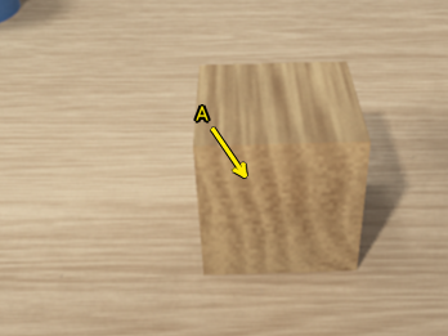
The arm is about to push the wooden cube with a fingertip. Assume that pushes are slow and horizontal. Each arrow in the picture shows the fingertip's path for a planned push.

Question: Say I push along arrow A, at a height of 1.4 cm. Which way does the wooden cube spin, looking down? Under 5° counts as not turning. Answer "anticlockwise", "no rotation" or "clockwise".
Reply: anticlockwise

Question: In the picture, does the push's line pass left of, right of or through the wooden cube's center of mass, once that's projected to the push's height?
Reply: Left of it

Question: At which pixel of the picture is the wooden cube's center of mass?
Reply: [276, 166]

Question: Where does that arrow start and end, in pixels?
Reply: From [213, 129] to [244, 175]
